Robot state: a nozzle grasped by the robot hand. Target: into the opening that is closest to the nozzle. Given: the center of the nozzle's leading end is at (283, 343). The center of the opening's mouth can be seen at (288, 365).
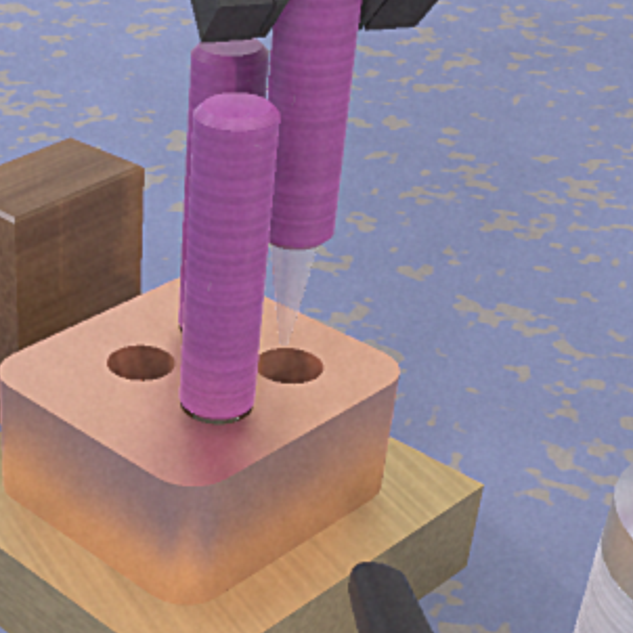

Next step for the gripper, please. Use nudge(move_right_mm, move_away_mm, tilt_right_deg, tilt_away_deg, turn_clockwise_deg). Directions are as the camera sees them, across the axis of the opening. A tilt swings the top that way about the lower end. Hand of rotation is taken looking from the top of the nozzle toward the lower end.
nudge(0.9, -0.4, 0, 0, 0)
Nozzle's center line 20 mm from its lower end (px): (297, 206)
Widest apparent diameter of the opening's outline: 70 px
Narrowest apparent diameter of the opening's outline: 36 px
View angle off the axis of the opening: 59°
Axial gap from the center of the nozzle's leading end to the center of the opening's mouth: 3.1 mm
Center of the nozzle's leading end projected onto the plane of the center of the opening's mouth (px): (281, 363)
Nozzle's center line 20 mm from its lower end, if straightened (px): (297, 206)
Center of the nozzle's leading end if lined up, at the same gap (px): (290, 345)
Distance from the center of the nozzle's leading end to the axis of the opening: 1.0 mm
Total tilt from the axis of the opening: 0°
